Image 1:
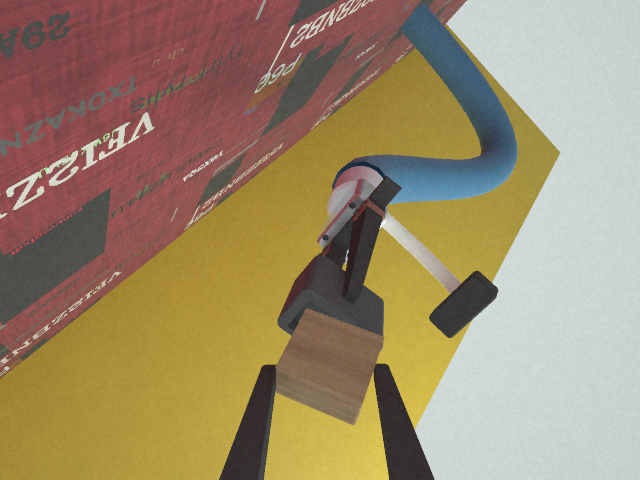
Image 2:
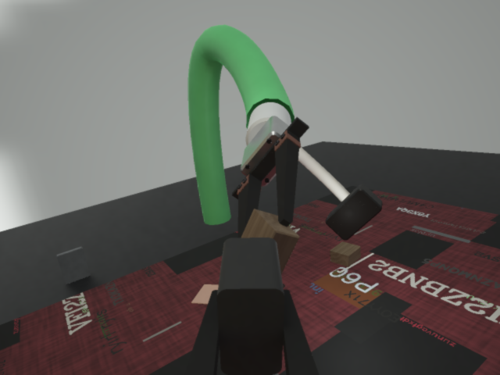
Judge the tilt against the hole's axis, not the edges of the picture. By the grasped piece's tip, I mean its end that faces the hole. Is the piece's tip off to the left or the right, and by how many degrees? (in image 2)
The right, 22.0°
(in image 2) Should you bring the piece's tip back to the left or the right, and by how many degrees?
The left, 22.0°
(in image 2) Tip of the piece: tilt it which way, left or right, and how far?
22.0° to the left
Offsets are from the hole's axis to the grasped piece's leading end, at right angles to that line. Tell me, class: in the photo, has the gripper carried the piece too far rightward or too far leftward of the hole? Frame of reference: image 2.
It has carried it too far rightward.
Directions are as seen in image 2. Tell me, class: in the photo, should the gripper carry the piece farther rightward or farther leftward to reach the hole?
It should carry it farther leftward.
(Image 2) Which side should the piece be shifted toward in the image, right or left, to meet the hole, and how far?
Left, 15.4 mm
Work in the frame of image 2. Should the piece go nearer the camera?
Yes
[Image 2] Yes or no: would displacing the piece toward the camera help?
Yes
